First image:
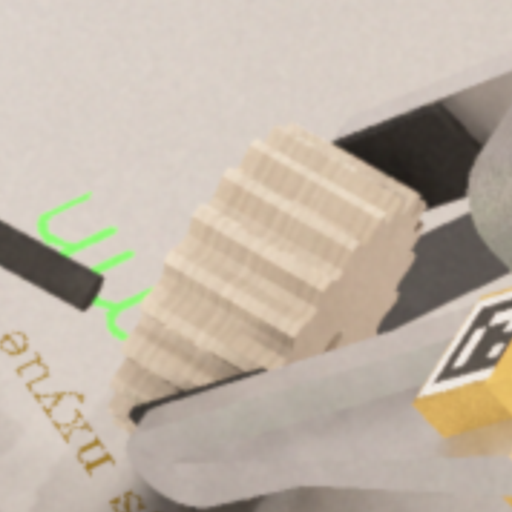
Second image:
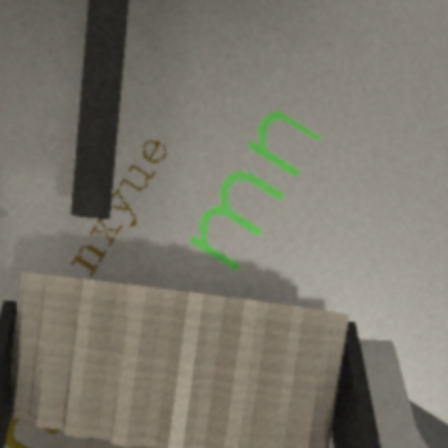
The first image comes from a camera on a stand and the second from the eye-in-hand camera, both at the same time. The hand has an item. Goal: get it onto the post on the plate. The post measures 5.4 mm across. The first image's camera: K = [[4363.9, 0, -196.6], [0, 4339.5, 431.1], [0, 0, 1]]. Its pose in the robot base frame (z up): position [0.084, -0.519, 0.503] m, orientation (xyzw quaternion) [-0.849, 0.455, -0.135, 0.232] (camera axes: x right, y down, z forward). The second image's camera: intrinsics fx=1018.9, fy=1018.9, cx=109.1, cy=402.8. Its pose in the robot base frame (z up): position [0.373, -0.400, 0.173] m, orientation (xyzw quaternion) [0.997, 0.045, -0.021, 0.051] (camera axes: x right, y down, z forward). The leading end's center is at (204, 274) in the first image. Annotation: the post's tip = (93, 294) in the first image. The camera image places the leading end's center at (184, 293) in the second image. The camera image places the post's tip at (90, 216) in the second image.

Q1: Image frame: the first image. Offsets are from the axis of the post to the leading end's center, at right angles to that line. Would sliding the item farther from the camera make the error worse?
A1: Yes

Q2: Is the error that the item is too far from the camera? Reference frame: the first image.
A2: Yes

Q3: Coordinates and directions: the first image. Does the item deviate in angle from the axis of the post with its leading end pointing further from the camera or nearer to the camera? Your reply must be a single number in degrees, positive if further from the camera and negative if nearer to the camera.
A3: 1

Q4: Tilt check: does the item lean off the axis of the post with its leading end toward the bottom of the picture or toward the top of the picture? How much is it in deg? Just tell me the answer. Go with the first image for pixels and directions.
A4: up, 2°

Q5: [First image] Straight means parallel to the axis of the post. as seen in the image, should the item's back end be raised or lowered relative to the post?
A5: it should be raised.
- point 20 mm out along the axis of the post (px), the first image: (227, 367)
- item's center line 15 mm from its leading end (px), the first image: (302, 331)
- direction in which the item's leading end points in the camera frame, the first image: [-0.81, -0.50, 0.29]
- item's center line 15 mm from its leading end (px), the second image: (170, 399)
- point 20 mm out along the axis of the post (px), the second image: (77, 364)
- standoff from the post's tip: 9 mm
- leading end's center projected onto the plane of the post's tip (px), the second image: (190, 228)
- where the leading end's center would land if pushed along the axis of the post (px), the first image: (144, 242)
